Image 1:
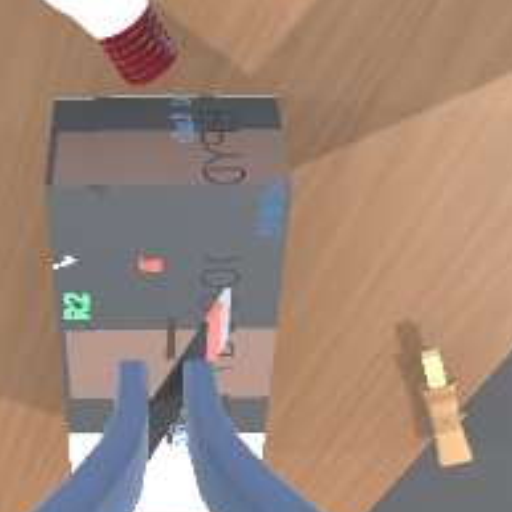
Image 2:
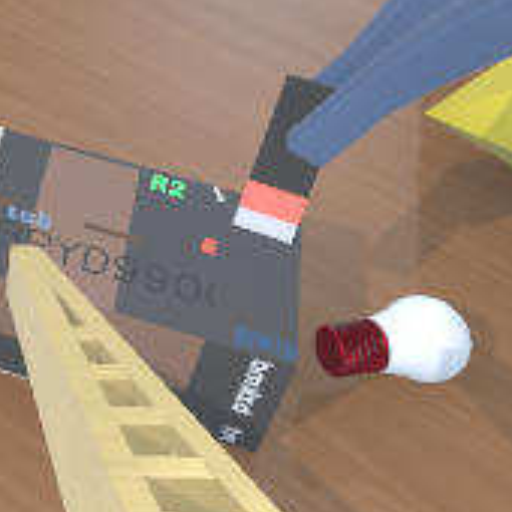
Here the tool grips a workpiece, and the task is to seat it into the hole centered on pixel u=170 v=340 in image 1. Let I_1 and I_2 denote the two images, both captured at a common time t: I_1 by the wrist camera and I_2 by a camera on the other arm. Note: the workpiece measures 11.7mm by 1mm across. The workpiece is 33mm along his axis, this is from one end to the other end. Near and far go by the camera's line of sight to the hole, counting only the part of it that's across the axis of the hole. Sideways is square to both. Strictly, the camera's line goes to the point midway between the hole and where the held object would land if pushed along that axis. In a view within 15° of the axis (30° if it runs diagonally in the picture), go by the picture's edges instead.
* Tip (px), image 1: (226, 314)
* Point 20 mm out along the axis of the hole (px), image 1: (173, 410)
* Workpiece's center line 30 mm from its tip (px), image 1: (155, 422)
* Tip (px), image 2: (261, 232)
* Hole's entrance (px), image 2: (114, 232)
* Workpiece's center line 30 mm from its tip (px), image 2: (312, 98)
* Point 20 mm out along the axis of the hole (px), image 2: (132, 170)
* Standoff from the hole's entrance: 21.4 mm
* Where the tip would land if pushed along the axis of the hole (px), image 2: (234, 299)
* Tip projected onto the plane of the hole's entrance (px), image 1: (219, 239)
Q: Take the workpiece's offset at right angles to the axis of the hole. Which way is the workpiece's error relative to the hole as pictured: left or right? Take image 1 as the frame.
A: Right
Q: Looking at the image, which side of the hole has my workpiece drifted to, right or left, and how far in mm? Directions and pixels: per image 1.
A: Right, 11.1 mm
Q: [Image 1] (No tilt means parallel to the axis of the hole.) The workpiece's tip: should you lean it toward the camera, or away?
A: toward
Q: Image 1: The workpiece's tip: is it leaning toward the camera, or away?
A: away
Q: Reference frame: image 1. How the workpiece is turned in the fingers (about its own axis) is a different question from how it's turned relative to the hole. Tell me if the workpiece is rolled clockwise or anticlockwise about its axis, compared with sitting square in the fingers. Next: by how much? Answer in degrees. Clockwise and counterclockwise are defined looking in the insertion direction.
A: Clockwise, 1 degree
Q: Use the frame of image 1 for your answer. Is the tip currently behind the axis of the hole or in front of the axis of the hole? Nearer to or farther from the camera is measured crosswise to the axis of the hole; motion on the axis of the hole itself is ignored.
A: In front
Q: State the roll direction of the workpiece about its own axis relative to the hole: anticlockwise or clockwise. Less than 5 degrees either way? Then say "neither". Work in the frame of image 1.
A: neither
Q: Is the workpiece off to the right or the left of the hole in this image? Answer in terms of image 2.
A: The right
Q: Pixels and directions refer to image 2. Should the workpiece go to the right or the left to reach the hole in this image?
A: The left
